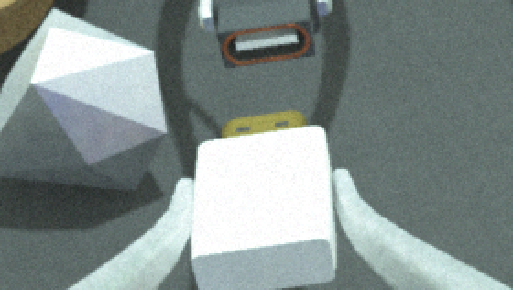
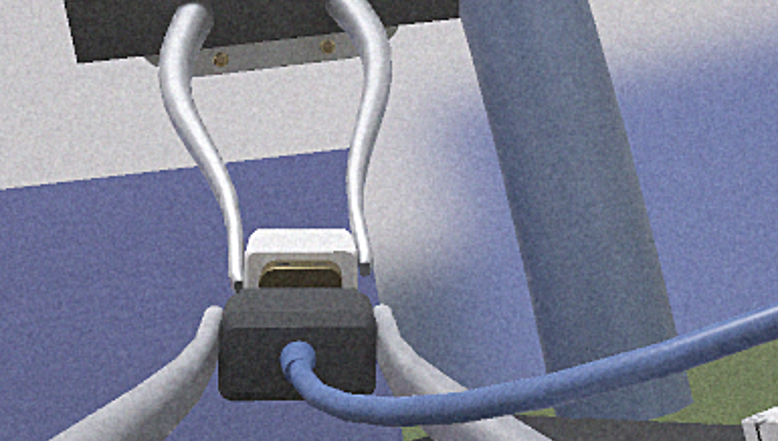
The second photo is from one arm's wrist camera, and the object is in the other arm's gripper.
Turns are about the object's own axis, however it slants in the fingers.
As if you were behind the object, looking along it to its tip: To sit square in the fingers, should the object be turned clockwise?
Yes
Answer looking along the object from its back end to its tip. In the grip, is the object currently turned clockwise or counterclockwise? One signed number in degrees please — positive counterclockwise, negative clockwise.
+8
